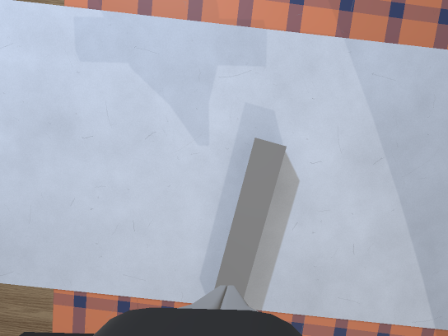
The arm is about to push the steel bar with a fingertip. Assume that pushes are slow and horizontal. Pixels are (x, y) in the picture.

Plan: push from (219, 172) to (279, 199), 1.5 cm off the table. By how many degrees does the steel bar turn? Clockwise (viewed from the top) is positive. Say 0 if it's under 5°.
26

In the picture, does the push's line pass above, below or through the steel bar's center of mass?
Above it

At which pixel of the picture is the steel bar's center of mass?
(244, 235)
